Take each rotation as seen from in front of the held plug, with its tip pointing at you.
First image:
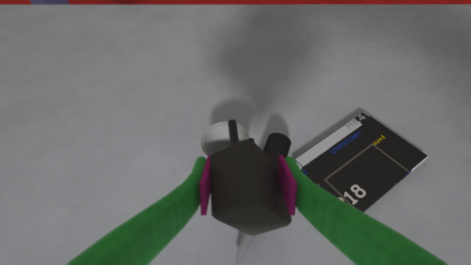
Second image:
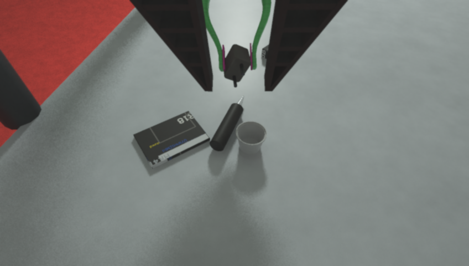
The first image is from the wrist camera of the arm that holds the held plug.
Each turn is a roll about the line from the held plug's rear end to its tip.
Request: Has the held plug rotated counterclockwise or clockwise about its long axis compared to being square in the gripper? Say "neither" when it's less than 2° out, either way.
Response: clockwise
